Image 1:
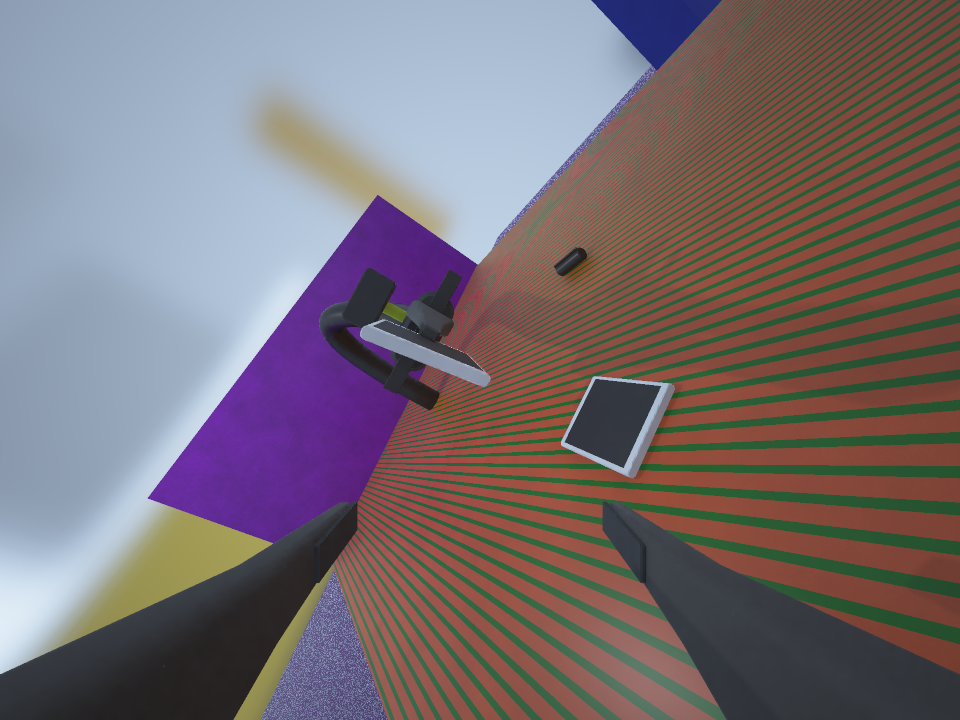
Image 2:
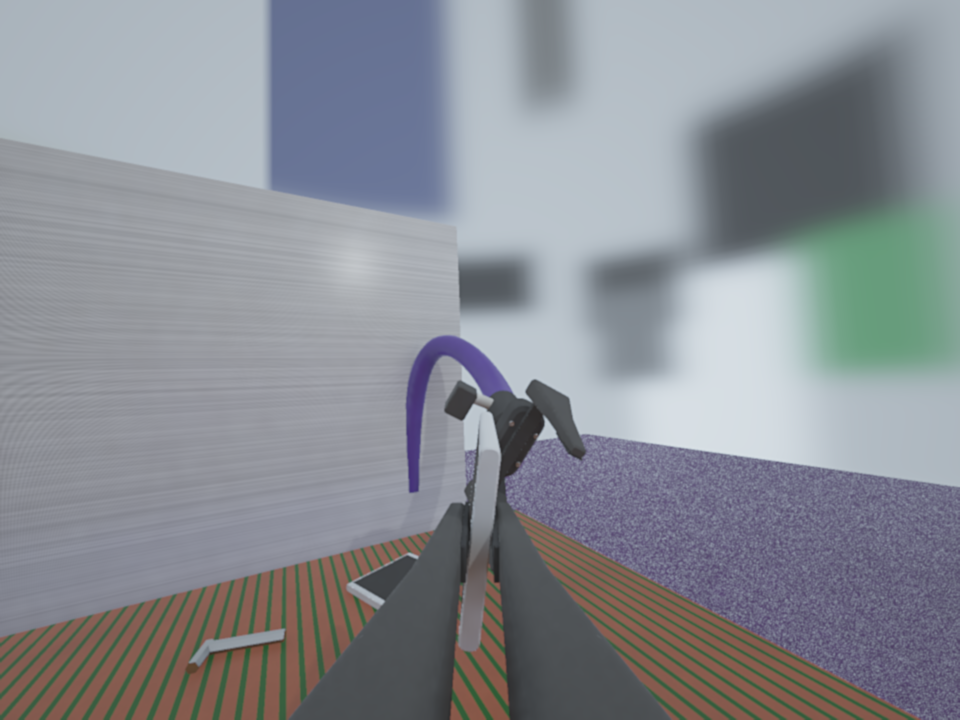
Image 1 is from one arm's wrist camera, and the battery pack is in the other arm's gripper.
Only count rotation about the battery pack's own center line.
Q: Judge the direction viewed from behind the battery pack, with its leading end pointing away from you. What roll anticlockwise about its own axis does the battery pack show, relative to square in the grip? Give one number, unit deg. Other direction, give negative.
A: -6.4
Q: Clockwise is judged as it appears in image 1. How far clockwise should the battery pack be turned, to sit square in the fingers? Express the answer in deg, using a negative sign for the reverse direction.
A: 6.4
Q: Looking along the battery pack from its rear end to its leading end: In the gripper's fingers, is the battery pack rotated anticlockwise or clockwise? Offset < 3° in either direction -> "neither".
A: Clockwise
